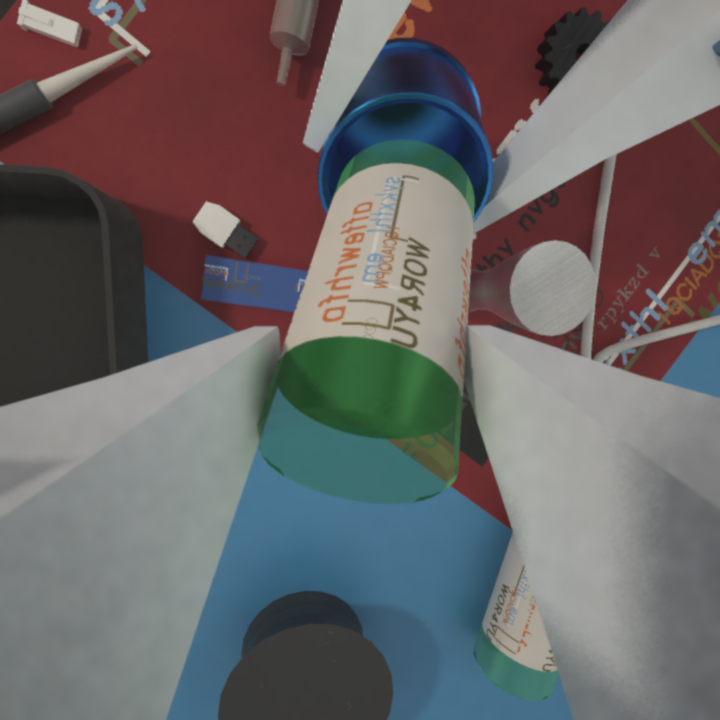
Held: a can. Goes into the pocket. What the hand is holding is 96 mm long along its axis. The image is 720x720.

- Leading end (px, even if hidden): (404, 201)
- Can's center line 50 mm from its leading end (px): (382, 313)
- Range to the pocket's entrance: 17.7 cm
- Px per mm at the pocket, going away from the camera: 2.7
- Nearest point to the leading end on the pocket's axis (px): (405, 201)
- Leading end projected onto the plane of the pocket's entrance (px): (403, 186)
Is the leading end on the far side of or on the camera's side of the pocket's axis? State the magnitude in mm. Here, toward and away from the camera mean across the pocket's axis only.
0 mm
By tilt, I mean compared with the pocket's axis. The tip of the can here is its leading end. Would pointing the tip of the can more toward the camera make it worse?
Yes
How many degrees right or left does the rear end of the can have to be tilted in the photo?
9° right.
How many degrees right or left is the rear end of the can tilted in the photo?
9° left.
